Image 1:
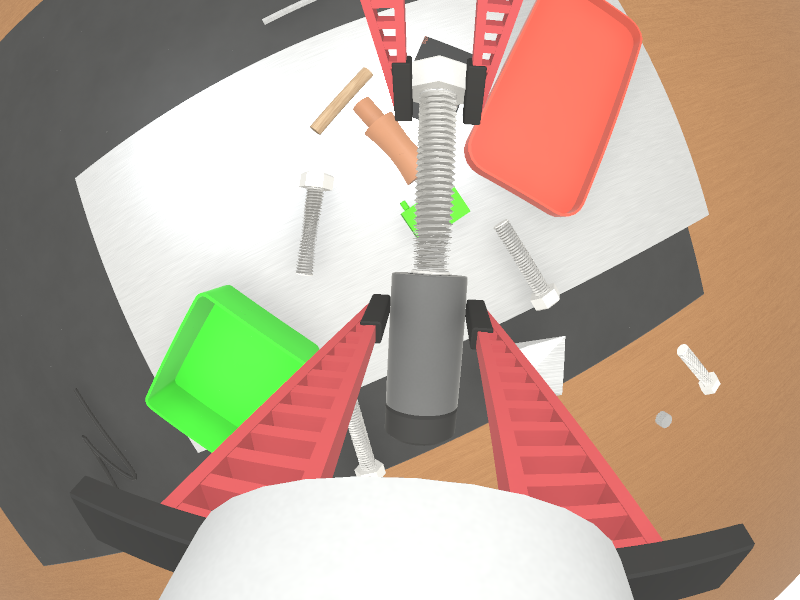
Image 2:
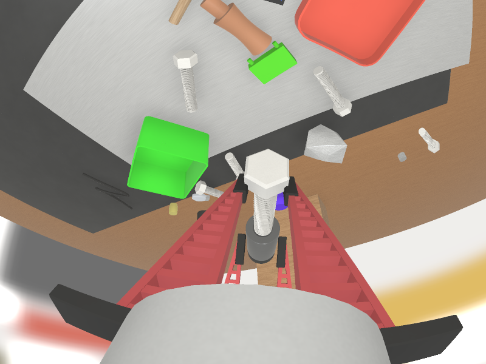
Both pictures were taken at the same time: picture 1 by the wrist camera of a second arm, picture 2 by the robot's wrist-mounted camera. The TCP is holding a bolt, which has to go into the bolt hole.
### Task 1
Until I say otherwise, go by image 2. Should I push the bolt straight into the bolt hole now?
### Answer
Yes. It's lined up and straight, so slide it straight in.
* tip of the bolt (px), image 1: [430, 274]
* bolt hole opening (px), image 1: [429, 274]
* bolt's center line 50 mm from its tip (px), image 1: [436, 149]
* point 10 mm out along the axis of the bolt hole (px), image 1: [431, 249]
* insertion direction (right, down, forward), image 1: [-0.05, 0.99, 0.11]
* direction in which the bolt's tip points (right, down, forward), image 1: [-0.05, 0.99, 0.11]
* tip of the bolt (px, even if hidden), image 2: [263, 227]
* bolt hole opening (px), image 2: [262, 227]
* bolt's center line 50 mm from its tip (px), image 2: [265, 198]
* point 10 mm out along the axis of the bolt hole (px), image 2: [263, 223]
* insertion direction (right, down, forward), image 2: [0.06, 0.55, 0.83]
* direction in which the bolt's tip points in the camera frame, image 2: [0.05, 0.55, 0.83]
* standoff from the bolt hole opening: 0.2 mm
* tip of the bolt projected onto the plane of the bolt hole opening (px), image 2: [263, 227]
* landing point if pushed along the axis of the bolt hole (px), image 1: [430, 274]
